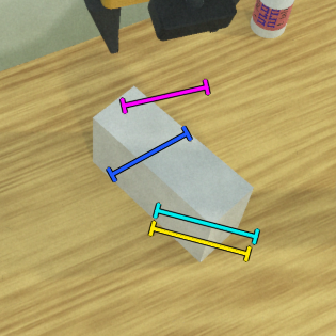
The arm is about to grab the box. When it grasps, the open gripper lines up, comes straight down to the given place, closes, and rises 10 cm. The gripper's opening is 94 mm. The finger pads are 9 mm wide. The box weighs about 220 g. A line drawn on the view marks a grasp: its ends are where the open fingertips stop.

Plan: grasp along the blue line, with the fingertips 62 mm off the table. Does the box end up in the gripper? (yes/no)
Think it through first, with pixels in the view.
Open fingertips: (111, 174) and (187, 133)
Way in: clear.
The fingers overlap it by 28 mm from their tips.
Width at the pads: 61 mm
Once gripped, the pads press on it about 10° from head-on.
Weight: about 220 g
Center of mass: (166, 173), 21 mm horizontally from the middle of where it's gripped
The pads can hold that.
Answer: yes
